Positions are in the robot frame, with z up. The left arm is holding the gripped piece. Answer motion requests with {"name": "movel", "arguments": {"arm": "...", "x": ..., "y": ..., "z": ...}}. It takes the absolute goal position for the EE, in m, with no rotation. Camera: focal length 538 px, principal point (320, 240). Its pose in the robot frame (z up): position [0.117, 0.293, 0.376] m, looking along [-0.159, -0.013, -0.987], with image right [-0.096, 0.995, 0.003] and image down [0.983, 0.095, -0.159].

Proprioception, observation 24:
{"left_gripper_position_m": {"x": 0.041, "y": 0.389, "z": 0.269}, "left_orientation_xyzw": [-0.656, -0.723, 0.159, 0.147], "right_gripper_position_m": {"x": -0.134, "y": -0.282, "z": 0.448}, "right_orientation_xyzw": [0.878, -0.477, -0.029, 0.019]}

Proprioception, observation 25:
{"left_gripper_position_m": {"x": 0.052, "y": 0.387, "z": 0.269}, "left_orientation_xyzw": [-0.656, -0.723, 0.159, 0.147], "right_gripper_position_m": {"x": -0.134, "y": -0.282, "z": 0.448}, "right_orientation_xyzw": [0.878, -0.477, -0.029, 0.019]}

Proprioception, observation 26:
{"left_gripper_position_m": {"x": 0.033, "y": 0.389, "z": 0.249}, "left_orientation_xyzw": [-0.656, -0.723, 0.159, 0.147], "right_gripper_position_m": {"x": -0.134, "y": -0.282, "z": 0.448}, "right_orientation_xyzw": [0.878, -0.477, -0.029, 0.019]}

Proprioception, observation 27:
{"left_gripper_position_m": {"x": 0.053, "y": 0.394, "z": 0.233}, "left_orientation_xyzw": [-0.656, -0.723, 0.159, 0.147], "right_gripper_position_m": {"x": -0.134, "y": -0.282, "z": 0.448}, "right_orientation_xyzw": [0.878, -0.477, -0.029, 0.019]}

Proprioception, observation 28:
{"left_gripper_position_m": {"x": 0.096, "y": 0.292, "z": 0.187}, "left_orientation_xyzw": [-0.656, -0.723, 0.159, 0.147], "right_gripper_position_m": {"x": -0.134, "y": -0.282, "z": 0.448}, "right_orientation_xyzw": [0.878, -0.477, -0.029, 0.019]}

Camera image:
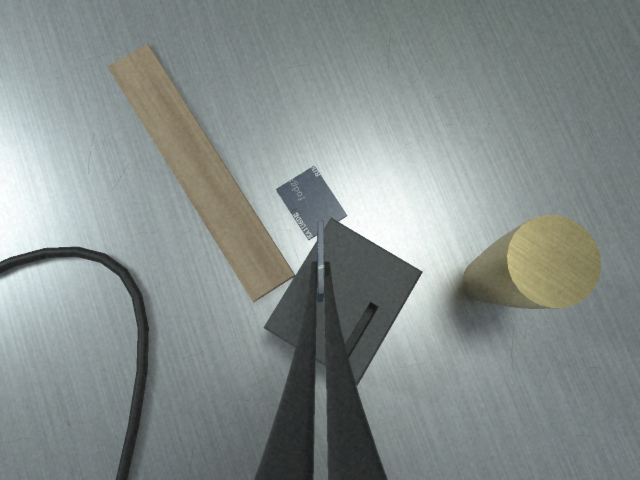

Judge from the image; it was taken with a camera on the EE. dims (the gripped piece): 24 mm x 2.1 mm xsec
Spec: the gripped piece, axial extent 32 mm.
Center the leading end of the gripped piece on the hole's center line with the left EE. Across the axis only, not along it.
{"name": "movel", "arguments": {"arm": "left", "x": 0.117, "y": 0.312, "z": 0.187}}
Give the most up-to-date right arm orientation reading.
[0.878, -0.477, -0.029, 0.019]
